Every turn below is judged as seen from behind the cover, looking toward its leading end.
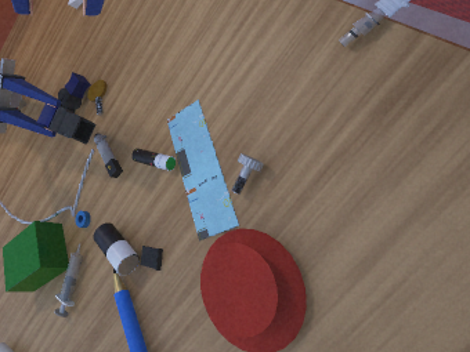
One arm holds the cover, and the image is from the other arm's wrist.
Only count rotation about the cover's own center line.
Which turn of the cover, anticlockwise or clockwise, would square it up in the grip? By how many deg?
Clockwise, 20.2°

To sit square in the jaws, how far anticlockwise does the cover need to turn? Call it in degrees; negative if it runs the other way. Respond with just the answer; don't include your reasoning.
-20.2
